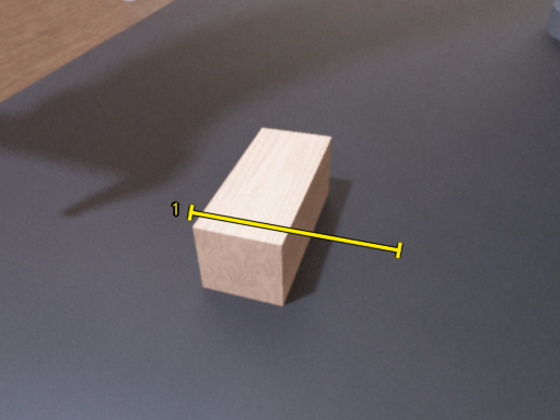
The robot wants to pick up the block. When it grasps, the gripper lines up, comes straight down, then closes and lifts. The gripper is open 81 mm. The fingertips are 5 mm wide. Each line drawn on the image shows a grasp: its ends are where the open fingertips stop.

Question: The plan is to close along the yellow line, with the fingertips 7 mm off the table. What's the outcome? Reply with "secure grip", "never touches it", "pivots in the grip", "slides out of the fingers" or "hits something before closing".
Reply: secure grip
